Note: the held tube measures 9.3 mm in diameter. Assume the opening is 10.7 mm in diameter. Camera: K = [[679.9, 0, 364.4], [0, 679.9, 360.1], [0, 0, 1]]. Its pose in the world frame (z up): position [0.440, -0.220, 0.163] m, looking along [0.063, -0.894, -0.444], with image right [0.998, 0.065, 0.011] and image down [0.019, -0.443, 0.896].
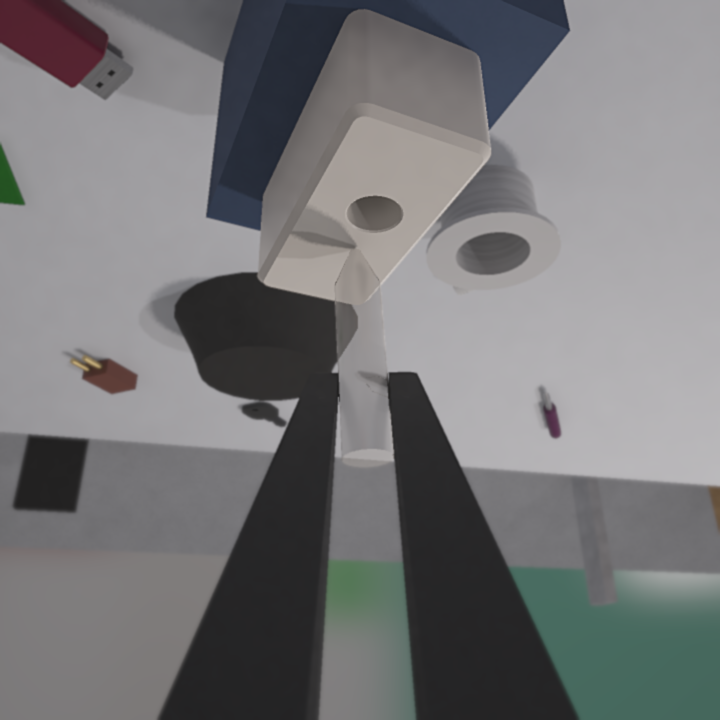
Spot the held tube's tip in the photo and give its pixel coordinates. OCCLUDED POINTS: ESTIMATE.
(355, 252)
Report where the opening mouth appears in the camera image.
(374, 215)
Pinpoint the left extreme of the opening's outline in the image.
(346, 215)
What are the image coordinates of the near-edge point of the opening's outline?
(374, 196)
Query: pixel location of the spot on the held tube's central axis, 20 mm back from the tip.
(360, 335)
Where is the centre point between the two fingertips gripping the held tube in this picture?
(363, 380)
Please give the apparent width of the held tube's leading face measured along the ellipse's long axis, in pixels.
11
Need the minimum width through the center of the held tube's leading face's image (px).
7
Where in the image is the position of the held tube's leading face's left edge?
(349, 252)
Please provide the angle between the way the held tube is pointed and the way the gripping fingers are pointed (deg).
40.3
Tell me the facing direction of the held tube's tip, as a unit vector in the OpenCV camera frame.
[-0.06, -0.88, 0.47]
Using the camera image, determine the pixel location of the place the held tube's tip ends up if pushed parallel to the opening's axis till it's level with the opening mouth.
(355, 247)
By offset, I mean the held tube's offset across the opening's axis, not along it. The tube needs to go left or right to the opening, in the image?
Right
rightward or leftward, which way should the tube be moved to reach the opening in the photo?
rightward
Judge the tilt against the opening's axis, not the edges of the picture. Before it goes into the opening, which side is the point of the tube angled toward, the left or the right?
It's angled toward the left.
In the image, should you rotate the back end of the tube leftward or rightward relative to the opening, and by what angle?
Leftward, 2.6°
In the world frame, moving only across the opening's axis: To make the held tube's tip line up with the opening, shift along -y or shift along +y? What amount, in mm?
10.8 mm +y
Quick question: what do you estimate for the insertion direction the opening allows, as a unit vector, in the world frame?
[0.00, 0.00, -1.00]
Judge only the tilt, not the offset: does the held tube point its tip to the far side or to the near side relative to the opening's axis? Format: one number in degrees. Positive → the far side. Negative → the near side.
+1.8
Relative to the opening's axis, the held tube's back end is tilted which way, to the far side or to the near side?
near side
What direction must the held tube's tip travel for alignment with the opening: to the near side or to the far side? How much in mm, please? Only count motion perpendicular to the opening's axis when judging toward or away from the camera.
10.6 mm to the near side
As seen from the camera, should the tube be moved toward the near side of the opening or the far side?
near
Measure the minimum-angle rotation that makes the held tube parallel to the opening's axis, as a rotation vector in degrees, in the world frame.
[2, -2, 0]
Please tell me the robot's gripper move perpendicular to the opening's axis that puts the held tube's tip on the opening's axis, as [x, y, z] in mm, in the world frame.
[3.1, 10.8, 0.0]
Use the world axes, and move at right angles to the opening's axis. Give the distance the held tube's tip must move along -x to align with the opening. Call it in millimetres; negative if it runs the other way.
-3.1
